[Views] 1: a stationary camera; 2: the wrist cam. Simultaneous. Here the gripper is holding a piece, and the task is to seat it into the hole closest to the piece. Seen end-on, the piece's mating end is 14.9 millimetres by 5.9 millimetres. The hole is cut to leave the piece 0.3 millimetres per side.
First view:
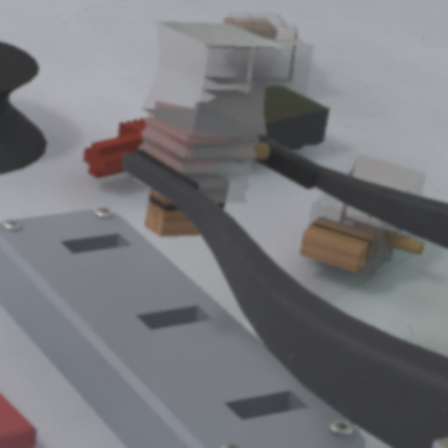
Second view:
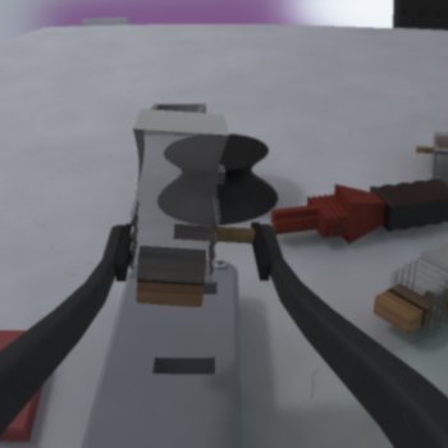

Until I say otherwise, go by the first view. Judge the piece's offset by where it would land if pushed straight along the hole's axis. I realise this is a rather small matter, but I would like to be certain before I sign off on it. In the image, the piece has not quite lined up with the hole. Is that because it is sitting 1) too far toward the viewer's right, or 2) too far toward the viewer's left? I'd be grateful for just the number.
2

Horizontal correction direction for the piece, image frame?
right

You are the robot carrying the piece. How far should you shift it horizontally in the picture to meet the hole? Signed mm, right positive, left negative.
+1.0 mm

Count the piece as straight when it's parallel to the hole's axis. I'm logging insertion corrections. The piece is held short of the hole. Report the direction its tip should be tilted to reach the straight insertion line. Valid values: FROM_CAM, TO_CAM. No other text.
FROM_CAM

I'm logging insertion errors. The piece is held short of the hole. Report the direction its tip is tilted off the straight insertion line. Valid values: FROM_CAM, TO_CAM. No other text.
TO_CAM

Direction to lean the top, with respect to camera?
Toward the camera.

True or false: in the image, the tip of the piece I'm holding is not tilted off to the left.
False

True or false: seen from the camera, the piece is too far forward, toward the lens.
True

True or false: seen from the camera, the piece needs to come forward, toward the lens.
False
